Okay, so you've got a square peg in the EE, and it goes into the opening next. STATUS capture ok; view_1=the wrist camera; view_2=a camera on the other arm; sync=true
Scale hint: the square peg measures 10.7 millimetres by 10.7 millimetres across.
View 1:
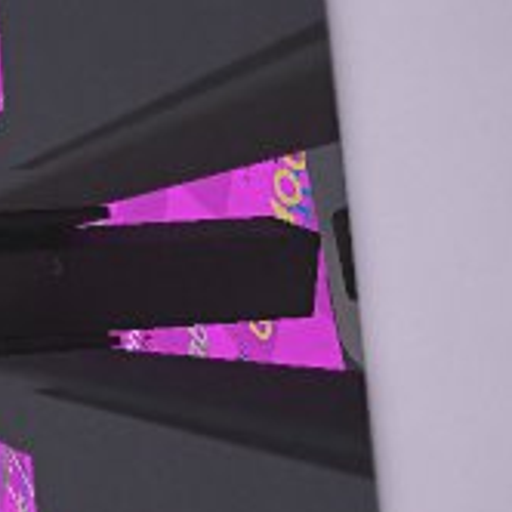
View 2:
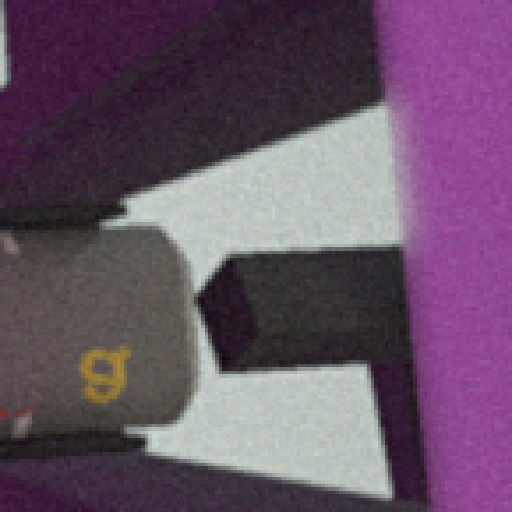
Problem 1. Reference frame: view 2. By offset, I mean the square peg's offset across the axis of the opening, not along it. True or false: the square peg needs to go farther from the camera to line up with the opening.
True

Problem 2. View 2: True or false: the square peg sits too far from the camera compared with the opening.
False

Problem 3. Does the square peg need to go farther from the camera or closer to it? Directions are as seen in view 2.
Farther from the camera, by 1.4 mm.

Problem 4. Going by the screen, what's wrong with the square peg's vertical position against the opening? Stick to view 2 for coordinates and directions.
It's high

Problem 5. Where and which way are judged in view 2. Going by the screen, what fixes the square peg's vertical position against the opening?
Bring it lower
